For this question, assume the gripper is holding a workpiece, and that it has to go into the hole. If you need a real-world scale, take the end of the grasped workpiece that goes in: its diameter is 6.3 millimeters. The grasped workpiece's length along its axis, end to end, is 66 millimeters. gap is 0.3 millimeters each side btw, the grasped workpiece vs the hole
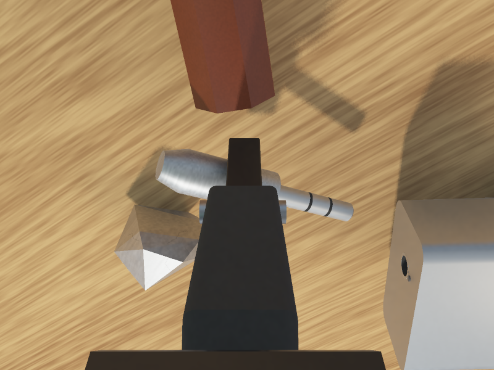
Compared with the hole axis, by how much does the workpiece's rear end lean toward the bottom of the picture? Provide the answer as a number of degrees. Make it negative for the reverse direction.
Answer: -12.1
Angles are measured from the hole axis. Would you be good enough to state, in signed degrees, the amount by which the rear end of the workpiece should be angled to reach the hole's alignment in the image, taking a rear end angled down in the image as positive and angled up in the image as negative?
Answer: +12.1°
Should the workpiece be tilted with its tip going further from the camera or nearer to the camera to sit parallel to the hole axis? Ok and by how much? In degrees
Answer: Nearer, 25.3°
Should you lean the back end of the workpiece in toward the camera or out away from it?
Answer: away
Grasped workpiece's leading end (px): [349, 212]
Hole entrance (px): [404, 265]
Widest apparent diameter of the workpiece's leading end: 13 px
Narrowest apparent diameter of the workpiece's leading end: 7 px
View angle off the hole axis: 74.4°
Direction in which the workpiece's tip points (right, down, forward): [0.90, 0.22, 0.37]
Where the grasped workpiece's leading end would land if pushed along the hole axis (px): [401, 211]
